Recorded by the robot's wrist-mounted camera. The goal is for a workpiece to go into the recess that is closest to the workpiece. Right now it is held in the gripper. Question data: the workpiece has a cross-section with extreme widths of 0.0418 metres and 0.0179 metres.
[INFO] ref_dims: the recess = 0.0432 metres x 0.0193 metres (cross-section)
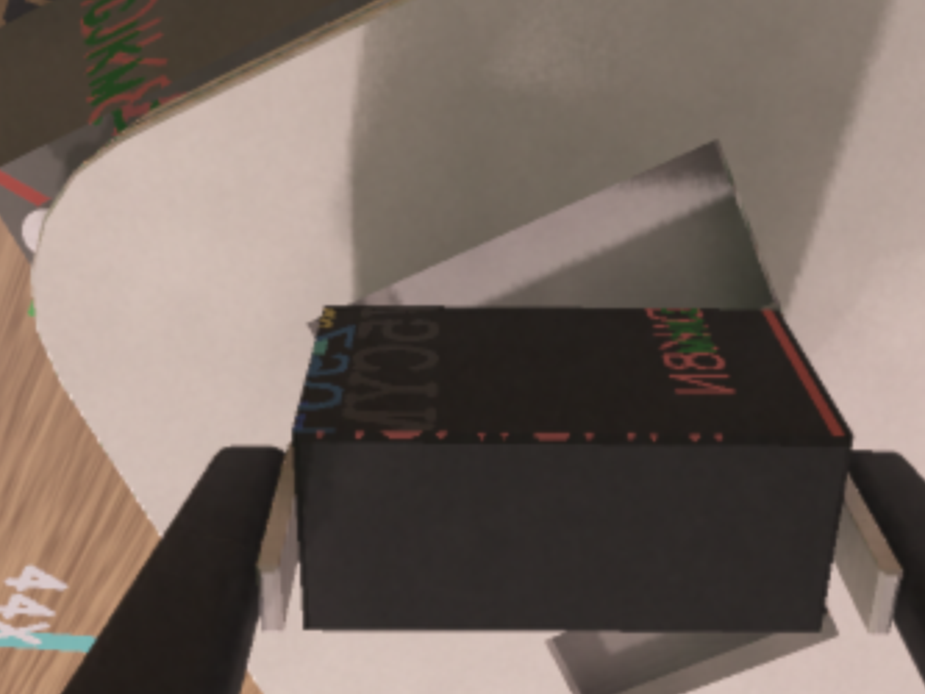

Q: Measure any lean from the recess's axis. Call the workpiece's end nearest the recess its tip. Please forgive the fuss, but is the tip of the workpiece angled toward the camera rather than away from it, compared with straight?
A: Yes
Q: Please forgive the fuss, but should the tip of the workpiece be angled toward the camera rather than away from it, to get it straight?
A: No
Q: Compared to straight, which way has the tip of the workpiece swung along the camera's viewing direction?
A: Toward the camera
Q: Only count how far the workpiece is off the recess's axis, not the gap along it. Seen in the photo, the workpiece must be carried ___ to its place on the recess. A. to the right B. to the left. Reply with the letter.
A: A
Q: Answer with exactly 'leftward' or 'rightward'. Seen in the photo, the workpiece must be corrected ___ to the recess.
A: rightward
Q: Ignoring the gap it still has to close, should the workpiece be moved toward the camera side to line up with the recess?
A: Yes
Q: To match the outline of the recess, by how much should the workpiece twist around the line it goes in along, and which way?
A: Anticlockwise, 25°.
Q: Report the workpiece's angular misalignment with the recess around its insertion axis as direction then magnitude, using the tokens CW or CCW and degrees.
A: CW 25
